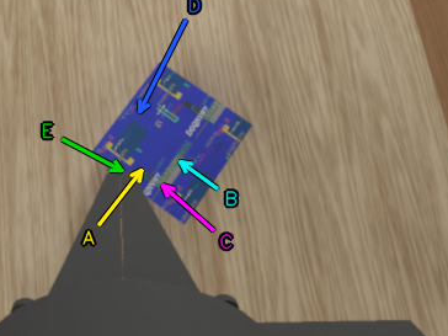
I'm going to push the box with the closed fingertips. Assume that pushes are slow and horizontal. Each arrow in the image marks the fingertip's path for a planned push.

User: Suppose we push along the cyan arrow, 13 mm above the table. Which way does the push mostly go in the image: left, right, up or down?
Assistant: left

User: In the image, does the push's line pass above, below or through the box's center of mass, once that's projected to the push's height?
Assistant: Through it

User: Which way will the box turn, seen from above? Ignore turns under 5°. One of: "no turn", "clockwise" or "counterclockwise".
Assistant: no turn
